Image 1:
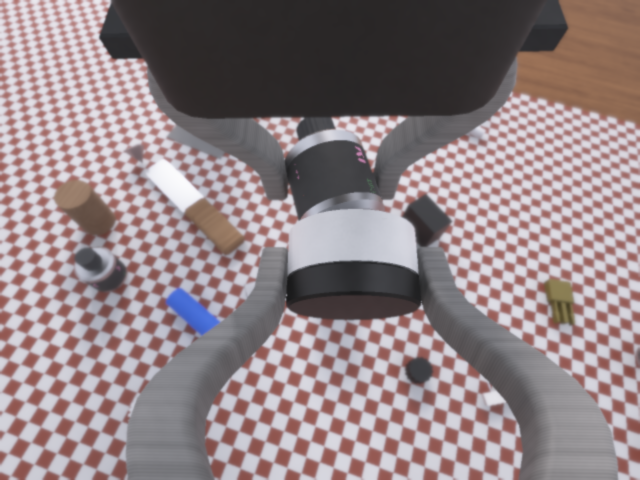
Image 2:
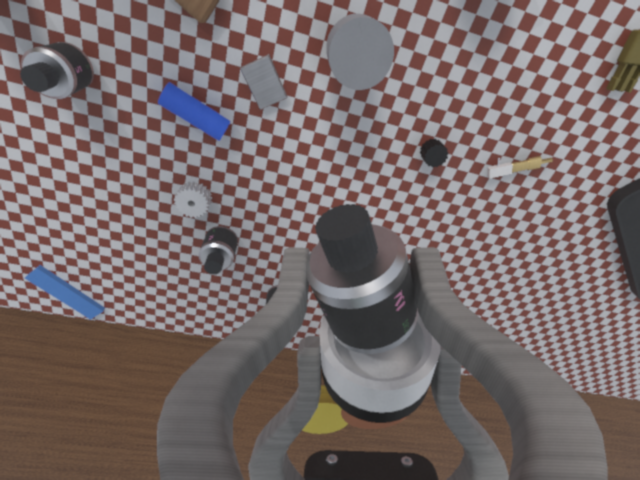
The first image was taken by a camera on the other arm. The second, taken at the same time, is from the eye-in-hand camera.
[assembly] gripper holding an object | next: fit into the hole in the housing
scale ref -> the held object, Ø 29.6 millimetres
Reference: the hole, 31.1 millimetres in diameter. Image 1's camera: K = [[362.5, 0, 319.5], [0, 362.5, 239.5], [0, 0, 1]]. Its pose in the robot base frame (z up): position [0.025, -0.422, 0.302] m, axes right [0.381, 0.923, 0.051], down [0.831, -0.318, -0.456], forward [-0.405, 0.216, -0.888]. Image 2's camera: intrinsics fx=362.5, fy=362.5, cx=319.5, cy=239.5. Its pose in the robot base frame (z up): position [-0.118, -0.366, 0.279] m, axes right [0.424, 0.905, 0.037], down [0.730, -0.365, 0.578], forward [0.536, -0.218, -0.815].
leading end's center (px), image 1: (344, 227)
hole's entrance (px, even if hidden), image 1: (351, 236)
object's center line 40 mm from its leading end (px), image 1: (316, 133)
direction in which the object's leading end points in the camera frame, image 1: [0.24, 0.90, -0.36]
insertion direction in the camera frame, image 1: [-0.01, 0.93, -0.37]
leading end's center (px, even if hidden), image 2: (373, 317)
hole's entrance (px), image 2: (379, 332)
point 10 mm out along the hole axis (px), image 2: (381, 314)
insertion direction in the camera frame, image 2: [0.04, 0.75, 0.66]
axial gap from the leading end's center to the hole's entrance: 4.7 mm
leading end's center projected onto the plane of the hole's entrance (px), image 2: (372, 325)
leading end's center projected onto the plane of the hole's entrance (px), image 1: (345, 239)
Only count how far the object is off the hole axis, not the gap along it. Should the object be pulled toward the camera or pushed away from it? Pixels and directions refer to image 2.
pulled
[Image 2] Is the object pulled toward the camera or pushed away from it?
pushed
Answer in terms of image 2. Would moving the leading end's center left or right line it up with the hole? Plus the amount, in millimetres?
right, 2.3 mm
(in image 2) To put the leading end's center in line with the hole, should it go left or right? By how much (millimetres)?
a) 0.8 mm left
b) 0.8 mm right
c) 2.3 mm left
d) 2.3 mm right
d
